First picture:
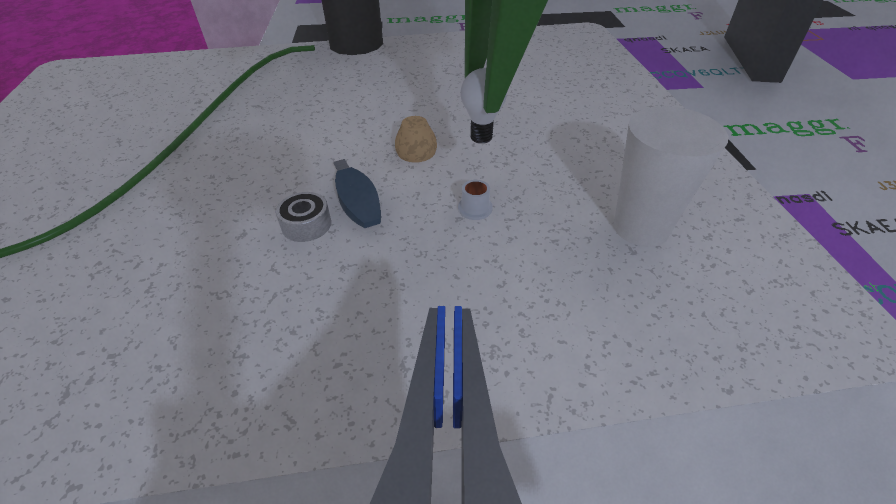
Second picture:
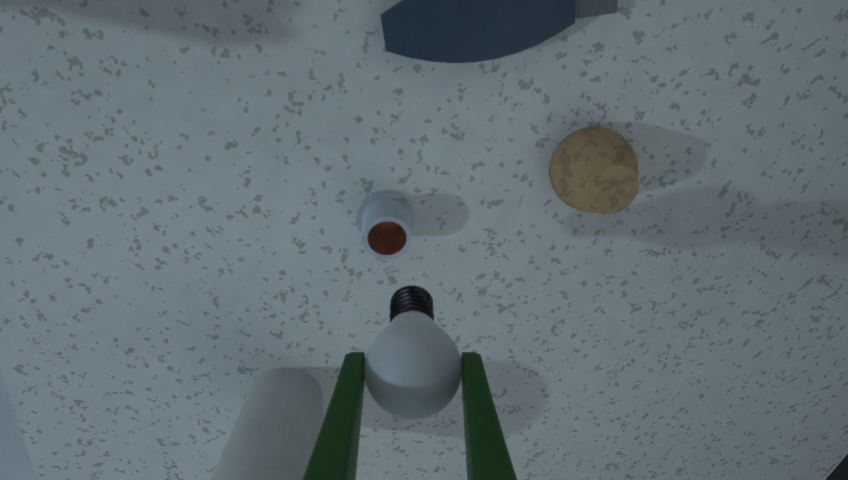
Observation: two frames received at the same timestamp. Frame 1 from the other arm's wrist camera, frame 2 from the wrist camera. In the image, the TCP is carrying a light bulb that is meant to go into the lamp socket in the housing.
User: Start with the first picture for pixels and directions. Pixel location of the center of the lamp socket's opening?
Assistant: [476, 188]
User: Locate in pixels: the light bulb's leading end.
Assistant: [481, 137]
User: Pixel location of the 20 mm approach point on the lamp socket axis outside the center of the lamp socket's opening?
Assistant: [477, 158]
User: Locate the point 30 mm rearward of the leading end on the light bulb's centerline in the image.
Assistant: [484, 85]
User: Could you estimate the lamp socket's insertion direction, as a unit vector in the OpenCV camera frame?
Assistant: [0.01, 0.70, 0.71]
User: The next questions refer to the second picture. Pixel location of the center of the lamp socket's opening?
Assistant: [387, 238]
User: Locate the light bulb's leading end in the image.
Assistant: [411, 301]
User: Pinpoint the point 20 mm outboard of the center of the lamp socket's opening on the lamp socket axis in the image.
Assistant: [389, 273]
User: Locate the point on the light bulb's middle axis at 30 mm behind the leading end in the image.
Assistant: [413, 381]
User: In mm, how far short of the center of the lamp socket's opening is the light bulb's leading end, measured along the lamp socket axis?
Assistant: 28.3 mm
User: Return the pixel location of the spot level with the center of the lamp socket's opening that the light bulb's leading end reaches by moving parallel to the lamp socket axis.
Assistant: [405, 248]
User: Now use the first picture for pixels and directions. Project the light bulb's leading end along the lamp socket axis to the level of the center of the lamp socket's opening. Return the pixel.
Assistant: [479, 180]
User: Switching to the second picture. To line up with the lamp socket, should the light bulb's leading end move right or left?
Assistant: Left
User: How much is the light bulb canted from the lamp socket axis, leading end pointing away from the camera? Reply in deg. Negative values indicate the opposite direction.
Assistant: +1
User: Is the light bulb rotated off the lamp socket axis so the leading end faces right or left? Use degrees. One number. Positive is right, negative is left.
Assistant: +3
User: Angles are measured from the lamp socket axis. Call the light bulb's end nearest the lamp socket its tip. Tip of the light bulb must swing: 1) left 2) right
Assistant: 1
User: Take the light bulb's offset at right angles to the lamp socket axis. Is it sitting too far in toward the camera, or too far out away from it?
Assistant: Too far out away from it
